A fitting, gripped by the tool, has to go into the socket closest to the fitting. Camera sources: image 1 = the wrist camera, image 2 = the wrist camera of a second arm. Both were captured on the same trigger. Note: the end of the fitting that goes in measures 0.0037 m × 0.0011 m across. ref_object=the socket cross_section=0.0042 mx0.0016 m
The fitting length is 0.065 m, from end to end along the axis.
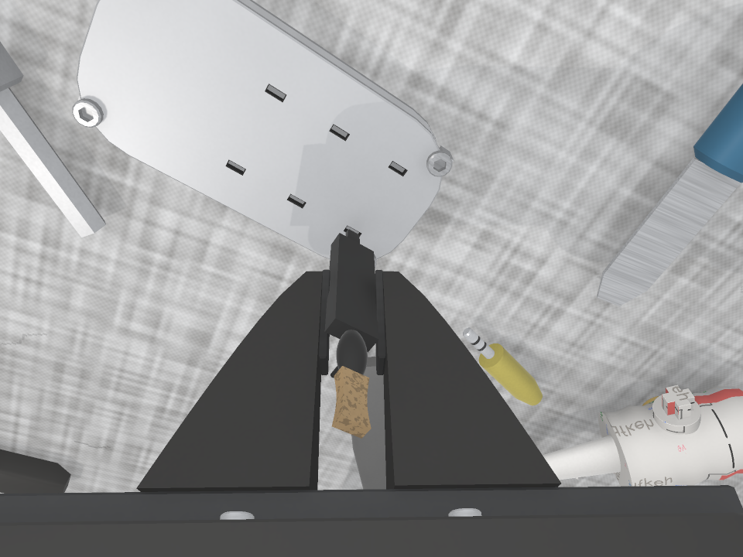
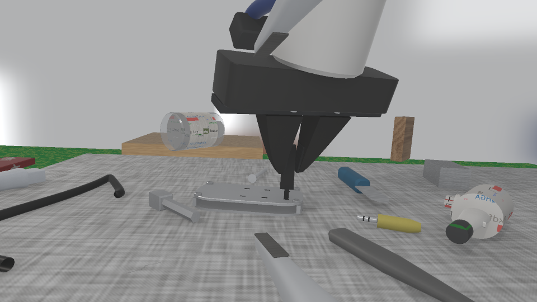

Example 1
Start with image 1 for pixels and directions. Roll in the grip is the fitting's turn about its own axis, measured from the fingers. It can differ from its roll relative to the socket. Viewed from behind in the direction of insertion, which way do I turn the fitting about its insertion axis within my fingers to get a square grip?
Anticlockwise
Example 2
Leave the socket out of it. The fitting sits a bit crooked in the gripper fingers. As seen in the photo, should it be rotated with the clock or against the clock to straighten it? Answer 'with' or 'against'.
against
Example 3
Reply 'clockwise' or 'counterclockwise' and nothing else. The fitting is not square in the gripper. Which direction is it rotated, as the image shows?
clockwise
